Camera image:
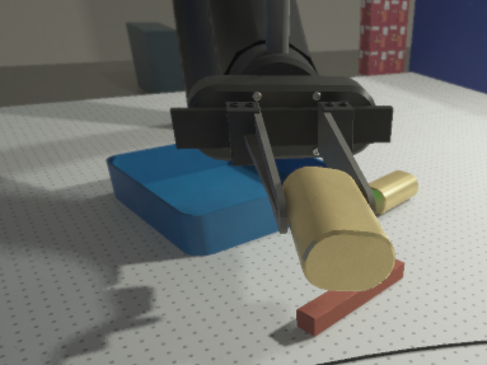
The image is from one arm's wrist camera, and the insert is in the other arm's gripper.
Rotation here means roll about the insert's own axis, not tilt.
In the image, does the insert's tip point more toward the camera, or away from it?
toward

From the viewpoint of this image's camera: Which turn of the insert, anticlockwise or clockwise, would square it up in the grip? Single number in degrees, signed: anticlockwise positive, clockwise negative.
10

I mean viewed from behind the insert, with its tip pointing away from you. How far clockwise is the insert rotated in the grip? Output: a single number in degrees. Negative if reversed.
-10
